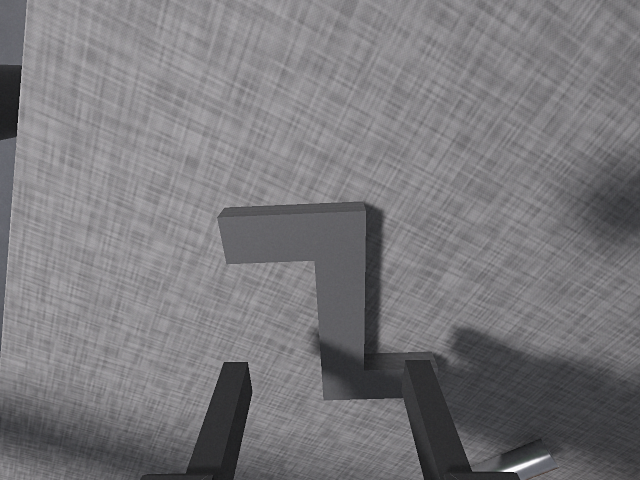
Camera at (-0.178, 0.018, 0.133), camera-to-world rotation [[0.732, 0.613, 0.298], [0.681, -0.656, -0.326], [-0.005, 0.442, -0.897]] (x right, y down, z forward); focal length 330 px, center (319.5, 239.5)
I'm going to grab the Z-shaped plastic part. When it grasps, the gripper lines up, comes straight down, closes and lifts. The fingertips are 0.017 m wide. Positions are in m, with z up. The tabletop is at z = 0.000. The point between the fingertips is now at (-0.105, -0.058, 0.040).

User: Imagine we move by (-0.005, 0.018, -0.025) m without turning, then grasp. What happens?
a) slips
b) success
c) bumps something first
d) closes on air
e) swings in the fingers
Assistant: d

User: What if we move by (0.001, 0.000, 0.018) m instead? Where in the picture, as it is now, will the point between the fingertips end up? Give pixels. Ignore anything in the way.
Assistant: (329, 420)

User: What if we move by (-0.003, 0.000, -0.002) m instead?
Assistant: (320, 368)

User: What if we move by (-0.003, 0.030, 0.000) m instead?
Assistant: (377, 328)

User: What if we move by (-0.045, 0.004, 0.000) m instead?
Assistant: (239, 307)

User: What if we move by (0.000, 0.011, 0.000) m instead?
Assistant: (346, 361)

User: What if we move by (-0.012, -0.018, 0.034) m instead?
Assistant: (258, 478)
